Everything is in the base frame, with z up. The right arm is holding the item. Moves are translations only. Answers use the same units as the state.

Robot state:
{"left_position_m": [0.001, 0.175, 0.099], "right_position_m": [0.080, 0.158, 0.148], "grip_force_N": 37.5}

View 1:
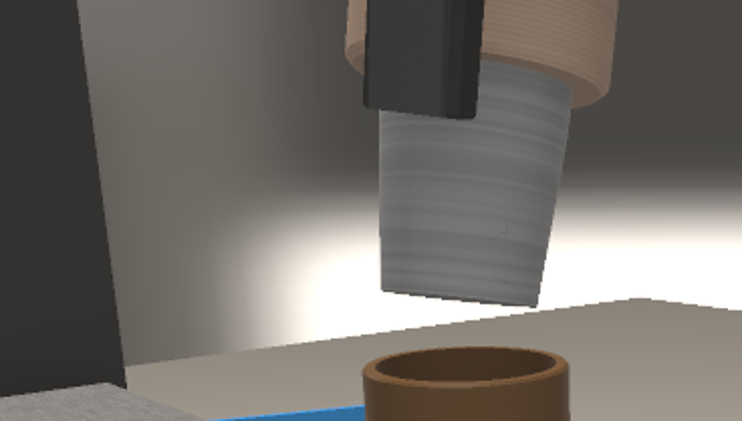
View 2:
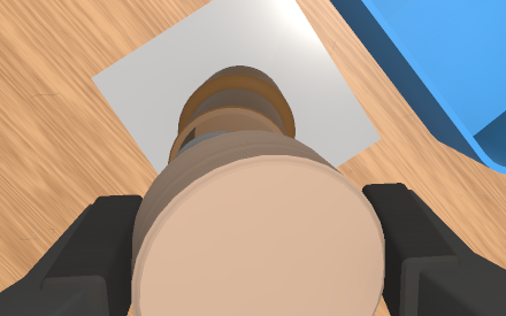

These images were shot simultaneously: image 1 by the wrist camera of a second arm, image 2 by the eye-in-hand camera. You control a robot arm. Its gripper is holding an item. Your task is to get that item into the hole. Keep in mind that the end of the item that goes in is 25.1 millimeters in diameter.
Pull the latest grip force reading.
37.5 N
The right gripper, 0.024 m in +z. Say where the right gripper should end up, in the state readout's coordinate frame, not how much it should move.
[0.080, 0.158, 0.172]
